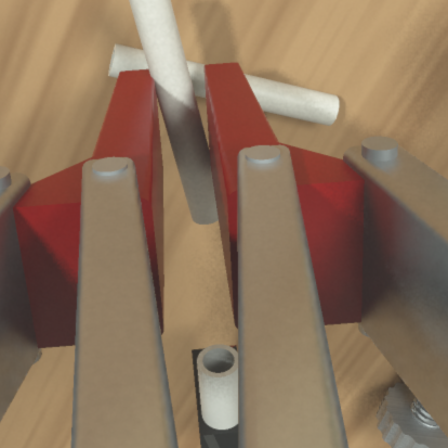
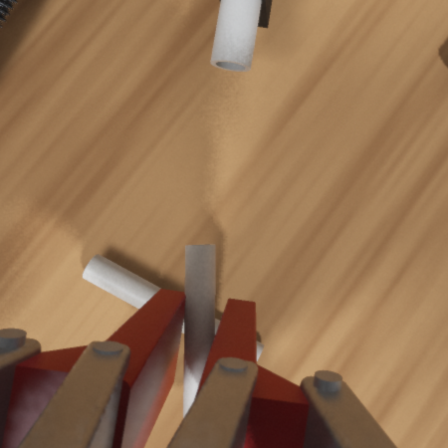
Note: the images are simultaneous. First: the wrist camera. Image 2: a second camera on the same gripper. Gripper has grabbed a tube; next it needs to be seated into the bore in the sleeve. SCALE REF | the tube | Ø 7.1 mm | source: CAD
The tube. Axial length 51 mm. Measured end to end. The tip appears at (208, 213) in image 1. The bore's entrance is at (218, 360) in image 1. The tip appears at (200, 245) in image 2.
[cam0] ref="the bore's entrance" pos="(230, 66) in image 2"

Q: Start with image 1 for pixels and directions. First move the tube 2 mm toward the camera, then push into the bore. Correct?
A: No. That move goes the wrong way. Tilt the tube's back end 9° right, pivoting on its tip. Shift the tube 2 mm away from the camera. Then push it straight in.
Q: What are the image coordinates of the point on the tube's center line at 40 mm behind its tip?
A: (161, 42)
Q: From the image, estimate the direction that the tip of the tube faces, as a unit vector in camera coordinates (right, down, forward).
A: [0.23, 0.84, 0.50]
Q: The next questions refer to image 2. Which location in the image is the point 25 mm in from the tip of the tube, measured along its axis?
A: (199, 354)
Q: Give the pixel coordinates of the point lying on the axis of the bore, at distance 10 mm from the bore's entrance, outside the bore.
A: (224, 103)
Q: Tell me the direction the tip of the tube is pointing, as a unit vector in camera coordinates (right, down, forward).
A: [-0.02, -0.98, 0.18]
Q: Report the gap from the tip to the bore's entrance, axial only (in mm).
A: 45 mm
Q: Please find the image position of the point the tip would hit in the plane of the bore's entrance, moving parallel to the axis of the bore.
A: (230, 64)
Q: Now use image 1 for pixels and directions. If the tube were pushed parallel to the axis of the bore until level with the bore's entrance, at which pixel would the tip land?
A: (219, 366)
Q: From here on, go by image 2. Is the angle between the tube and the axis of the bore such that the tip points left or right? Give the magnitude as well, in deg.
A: left, 9°
